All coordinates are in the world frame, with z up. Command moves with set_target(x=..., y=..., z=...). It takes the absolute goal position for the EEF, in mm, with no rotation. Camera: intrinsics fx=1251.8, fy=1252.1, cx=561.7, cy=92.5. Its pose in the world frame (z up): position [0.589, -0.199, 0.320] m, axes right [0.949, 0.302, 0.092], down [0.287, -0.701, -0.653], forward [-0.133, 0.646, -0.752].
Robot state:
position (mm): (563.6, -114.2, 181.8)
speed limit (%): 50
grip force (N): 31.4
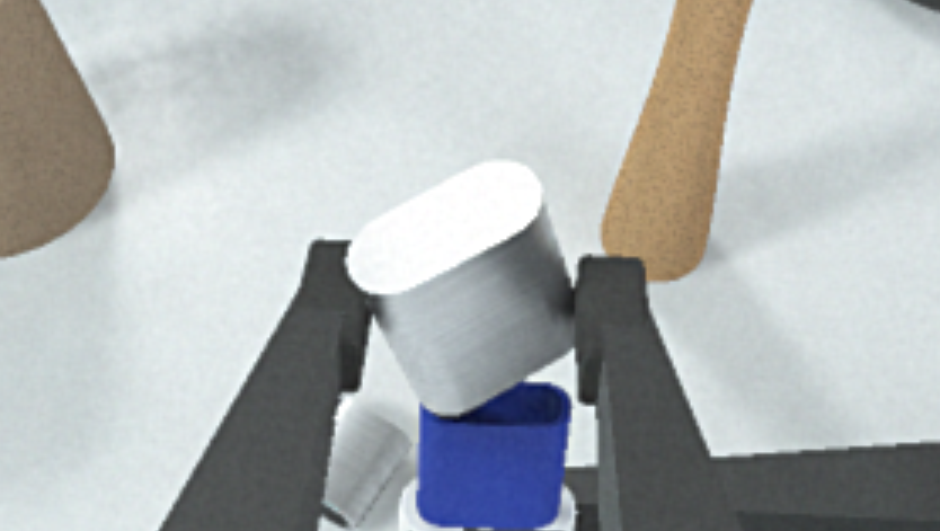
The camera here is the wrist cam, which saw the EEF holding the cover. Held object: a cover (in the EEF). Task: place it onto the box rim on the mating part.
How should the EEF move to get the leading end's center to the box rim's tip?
set_target(x=565.1, y=-118.2, z=175.3)

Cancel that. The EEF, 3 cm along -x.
set_target(x=533.6, y=-114.2, z=181.8)
